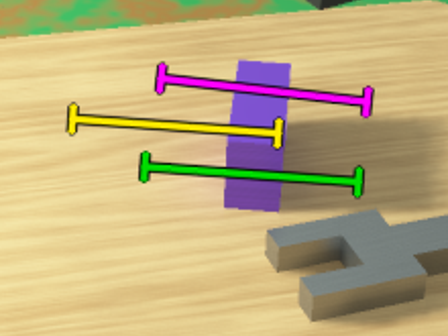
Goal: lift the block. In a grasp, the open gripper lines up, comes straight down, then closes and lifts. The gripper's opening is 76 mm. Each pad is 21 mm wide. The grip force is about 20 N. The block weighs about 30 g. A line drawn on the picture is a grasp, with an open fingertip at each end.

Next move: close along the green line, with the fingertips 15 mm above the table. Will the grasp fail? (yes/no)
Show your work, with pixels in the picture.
Open fingertips: [144, 166] and [358, 181]
Way in: clear.
The fingers overlap it by 14 mm from their tips.
Width at the pads: 19 mm
Once gripped, the pads press on it head-on.
Weight: about 30 g
Center of mass: [258, 134], 25 mm horizontally from the middle of where it's gripped
The pads can hold that.
Answer: no
